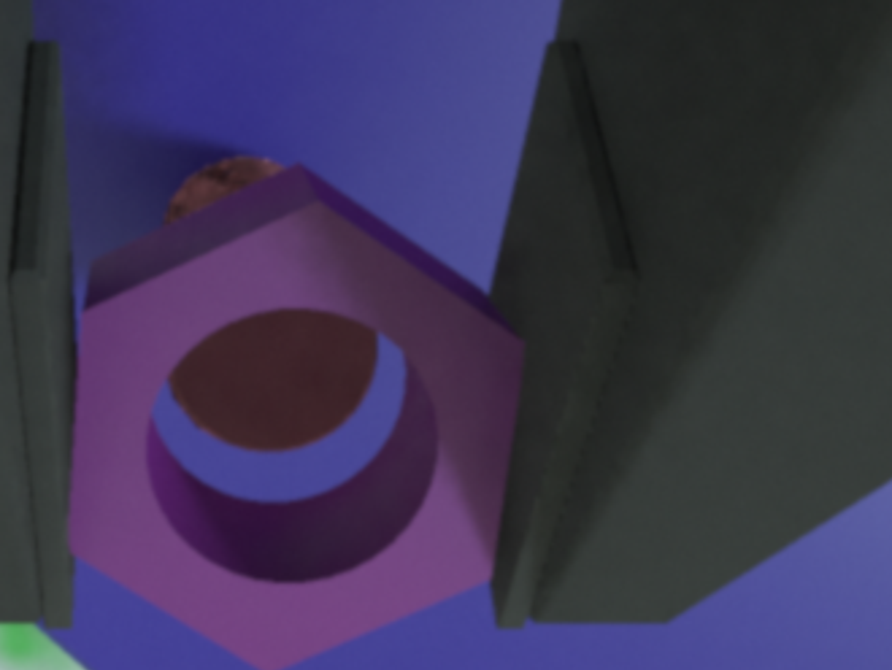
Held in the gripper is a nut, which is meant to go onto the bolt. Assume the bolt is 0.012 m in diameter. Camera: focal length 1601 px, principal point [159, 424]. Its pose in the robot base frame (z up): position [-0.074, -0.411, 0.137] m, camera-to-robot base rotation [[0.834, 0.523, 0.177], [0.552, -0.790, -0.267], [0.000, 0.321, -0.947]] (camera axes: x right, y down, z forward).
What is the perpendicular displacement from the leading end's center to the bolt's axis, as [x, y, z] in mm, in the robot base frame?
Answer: [0.4, -0.2, 0.0]

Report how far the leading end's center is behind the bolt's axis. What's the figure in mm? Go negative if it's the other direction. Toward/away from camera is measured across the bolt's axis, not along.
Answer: -0.4

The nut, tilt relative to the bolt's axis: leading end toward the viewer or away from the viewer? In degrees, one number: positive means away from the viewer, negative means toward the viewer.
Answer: 0

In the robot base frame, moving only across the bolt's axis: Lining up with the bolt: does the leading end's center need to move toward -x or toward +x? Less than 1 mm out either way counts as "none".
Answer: none

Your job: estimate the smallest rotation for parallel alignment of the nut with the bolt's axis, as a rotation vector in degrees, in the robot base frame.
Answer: [0, 0, 0]

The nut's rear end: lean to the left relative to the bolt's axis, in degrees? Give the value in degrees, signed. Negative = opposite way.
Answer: 0

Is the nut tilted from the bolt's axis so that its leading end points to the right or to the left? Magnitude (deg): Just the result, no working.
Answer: 0 degrees

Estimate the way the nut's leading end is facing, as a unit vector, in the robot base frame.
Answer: [0.00, 0.00, -1.00]

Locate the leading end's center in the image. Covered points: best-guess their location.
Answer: [276, 381]

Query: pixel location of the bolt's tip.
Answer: [272, 354]

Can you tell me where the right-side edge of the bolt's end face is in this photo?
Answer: [377, 329]

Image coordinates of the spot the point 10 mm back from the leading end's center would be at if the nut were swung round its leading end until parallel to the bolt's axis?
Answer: [291, 448]

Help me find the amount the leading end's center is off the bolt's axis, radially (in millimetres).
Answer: 0.4

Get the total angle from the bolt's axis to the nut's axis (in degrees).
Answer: 0
